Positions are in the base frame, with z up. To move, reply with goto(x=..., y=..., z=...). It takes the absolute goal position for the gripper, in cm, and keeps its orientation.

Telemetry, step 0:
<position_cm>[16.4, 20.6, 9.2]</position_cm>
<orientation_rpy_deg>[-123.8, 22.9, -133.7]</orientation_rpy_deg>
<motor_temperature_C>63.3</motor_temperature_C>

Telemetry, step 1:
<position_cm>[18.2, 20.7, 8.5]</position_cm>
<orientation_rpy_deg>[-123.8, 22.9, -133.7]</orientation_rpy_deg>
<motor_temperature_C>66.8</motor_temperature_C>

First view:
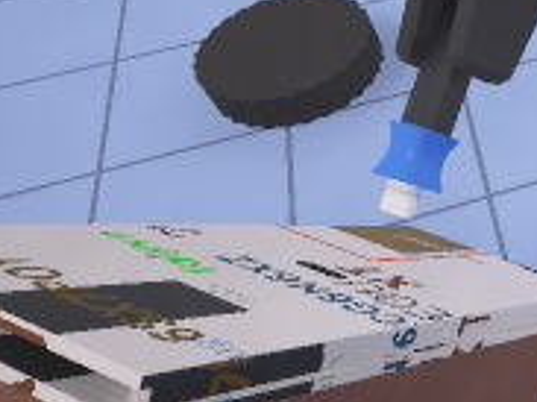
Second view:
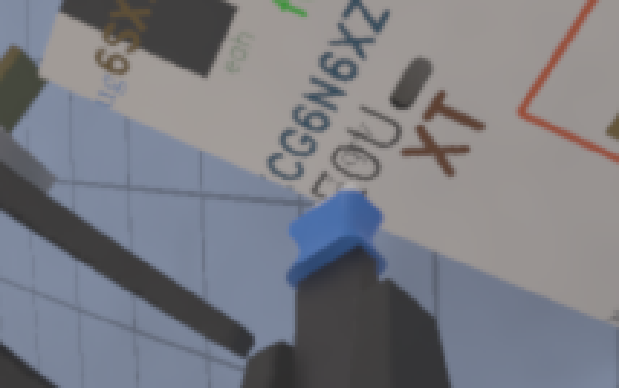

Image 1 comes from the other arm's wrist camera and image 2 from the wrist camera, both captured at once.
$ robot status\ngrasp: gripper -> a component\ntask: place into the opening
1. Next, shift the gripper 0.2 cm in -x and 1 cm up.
goto(x=18.0, y=20.7, z=9.5)

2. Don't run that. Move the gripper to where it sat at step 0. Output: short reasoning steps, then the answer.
Now at [18.2, 20.7, 8.5]
Move by [-1.8, -0.1, 0.7]
x: 18.2 - 1.8 = 16.4
y: 20.7 - 0.1 = 20.6
z: 8.5 + 0.7 = 9.2
=> goto(x=16.4, y=20.6, z=9.2)
